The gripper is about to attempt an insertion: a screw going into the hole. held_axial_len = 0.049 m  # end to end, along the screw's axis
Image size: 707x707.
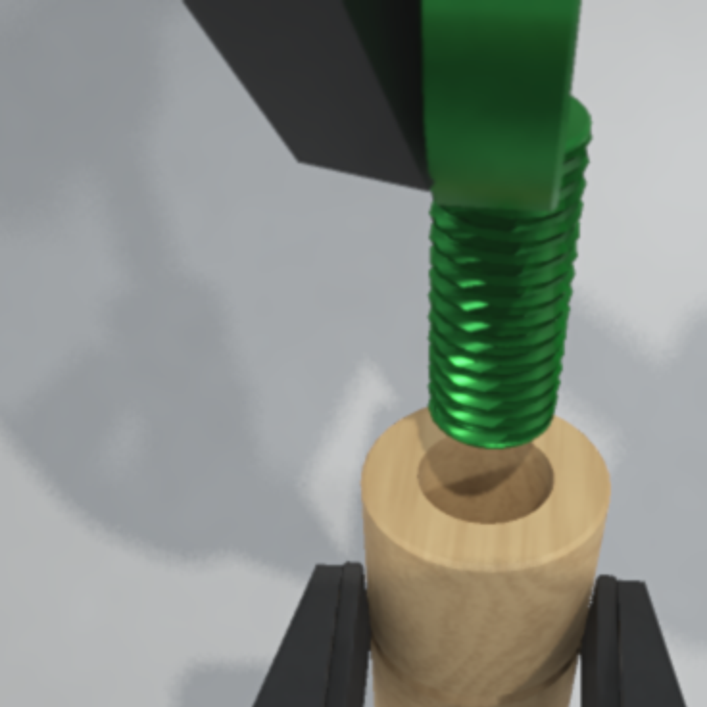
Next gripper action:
It's lined up and straight, so push it straight in.
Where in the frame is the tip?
(492, 409)
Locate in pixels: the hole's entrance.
(485, 474)
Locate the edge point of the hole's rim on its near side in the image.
(482, 524)
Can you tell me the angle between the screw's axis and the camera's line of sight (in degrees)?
50°
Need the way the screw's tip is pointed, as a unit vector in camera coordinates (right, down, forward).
[0.00, 0.65, 0.76]
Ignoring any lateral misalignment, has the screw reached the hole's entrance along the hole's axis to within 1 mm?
No
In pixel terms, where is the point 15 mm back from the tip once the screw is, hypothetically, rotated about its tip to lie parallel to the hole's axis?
(504, 231)
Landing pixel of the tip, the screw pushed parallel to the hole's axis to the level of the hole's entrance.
(487, 474)
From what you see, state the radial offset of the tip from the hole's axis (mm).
0 mm
